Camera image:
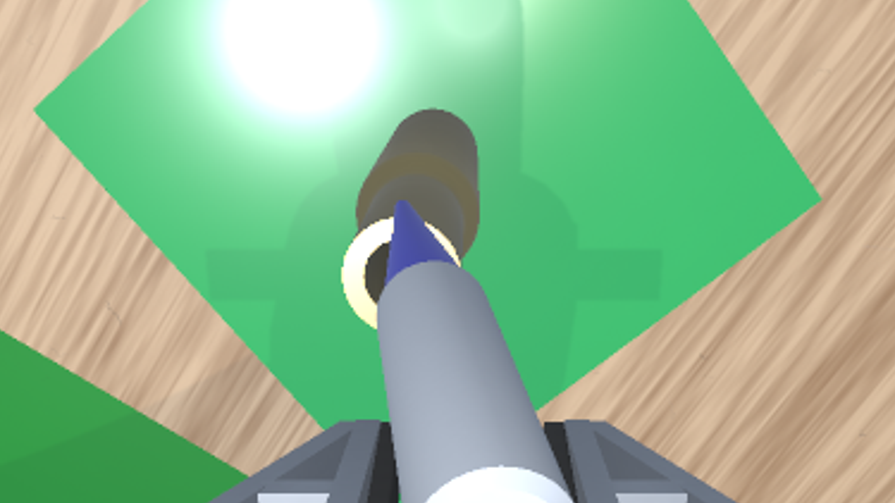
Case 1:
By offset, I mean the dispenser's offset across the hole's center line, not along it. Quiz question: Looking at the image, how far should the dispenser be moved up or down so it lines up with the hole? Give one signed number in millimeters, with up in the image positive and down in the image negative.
-11.8 mm

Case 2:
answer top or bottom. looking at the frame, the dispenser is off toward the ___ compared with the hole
top

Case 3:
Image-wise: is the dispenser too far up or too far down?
Too far up

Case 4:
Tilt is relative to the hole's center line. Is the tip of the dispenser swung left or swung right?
It's swung left.

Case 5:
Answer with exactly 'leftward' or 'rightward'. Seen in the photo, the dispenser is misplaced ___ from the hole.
rightward

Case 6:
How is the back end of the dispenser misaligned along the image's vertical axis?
Tilted down

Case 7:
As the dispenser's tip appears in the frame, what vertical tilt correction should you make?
Tip tilted down

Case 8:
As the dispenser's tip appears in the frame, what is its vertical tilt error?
Tip tilted up
